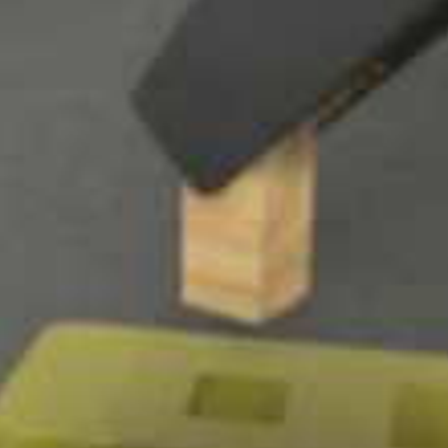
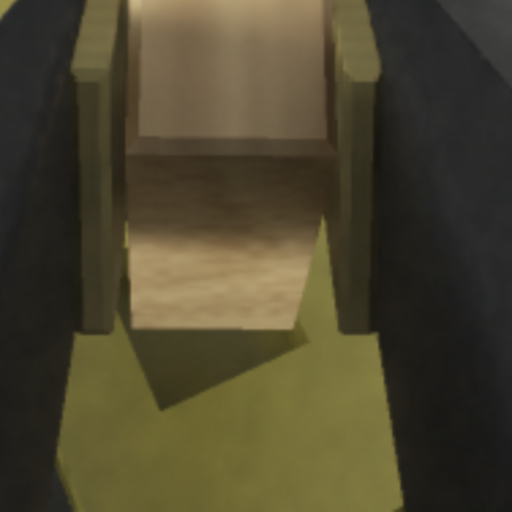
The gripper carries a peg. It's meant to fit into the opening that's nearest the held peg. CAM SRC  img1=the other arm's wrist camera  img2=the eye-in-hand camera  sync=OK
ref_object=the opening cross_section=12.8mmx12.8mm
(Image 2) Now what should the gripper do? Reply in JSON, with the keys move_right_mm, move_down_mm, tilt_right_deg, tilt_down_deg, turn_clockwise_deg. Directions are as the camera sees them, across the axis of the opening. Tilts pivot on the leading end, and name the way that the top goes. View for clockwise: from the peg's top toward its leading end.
{"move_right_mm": -0.3, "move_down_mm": -0.1, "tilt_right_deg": 0, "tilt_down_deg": 1, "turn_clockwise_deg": -25}
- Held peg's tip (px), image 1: (245, 302)
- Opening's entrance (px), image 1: (239, 397)
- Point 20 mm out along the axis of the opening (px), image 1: (245, 257)
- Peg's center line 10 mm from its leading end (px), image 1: (247, 227)
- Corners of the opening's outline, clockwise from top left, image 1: (200, 371), (292, 380), (280, 426), (183, 415)
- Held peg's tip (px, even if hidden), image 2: (212, 252)
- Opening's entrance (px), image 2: (201, 301)
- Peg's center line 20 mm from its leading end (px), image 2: (222, 154)
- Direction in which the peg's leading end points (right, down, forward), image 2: [-0.04, 0.50, 0.86]
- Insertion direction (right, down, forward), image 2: [-0.04, 0.49, 0.87]
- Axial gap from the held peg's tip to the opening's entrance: 13.8 mm
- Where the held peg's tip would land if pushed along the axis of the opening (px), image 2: (205, 303)
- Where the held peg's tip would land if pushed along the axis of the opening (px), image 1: (241, 396)
